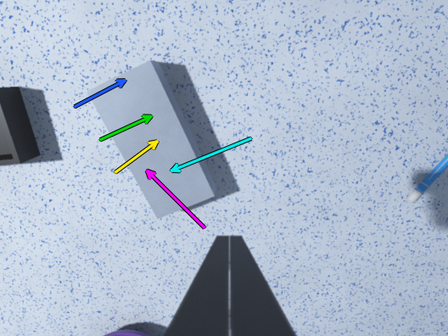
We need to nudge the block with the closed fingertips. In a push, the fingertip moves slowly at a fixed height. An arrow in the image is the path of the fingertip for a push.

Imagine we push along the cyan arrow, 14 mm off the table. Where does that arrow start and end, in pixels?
From (250, 138) to (172, 170)

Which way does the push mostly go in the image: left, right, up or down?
left

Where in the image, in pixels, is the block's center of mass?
(157, 143)

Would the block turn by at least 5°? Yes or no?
Yes
